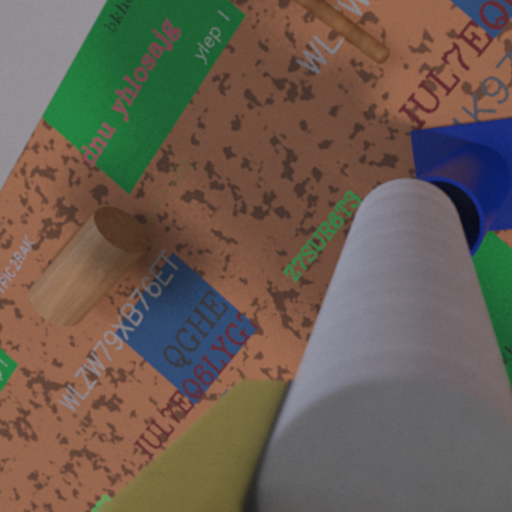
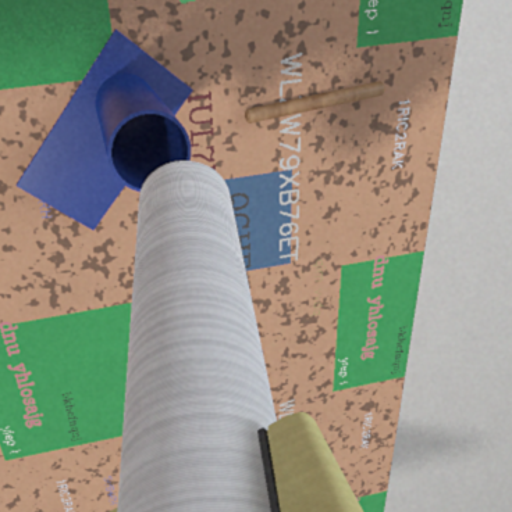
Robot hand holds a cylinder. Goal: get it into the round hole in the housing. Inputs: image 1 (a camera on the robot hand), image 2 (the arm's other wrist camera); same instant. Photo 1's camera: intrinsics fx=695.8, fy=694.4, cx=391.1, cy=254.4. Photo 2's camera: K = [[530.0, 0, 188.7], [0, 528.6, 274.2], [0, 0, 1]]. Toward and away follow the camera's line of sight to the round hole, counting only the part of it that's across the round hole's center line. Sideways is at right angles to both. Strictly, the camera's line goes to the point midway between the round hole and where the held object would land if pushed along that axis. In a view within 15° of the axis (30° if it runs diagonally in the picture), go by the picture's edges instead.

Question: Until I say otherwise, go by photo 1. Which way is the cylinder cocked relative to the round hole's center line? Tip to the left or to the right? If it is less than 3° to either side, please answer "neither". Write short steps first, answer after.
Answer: Tip at [406, 231]
50 mm back along its center line: [405, 292]
If it were straight, that would be at [347, 290]
The difference has a component of 56.2 px to the right
At about 5.06 px/mm, that's 56.2 / 5.06 = 11.1 mm
Its tail end leans asin(11.1 / 50) = 13° that way, so its tip points to the left
Final answer: left
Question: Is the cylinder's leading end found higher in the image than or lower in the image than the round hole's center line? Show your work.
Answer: Tip at [406, 231], round hole at [436, 224]
Gap along the axis ≈ 39.4 mm
Pushed straight in, it lands at [435, 202]
Its miss has a component of 21.6 px toward the top of the picture
Scale that way ≈ 3.12 px/mm
Offset = 21.6 / 3.12 = 6.9 mm
Final answer: higher
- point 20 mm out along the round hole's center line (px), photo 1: [422, 239]
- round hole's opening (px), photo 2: [150, 153]
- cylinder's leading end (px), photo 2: [184, 202]
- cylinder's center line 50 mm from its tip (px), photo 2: [192, 311]
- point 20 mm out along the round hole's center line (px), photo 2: [158, 169]
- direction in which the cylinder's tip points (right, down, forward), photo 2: [-0.04, -0.61, 0.79]
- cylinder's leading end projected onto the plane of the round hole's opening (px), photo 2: [164, 165]
